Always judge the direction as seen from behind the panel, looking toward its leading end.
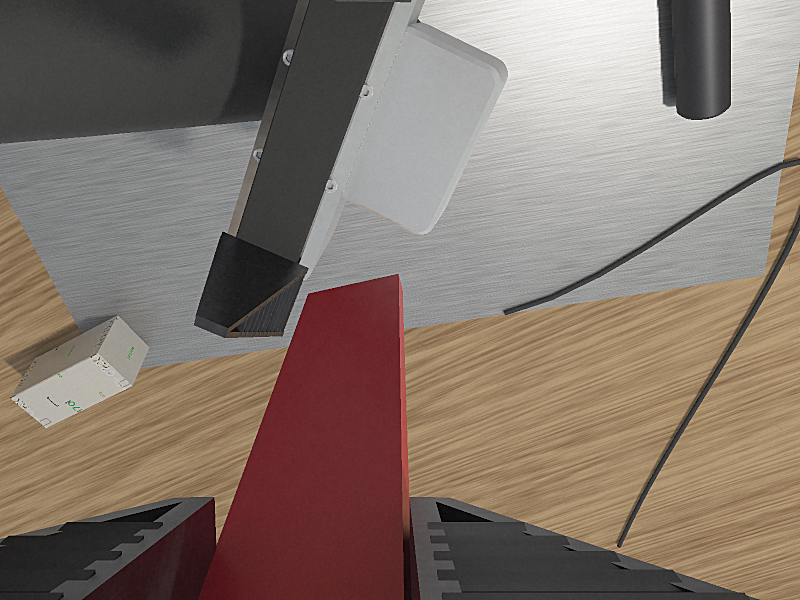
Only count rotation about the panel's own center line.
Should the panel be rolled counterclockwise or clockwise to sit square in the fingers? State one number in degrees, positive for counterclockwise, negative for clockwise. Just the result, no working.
-13

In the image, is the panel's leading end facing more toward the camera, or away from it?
away

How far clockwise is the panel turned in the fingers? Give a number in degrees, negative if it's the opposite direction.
-13
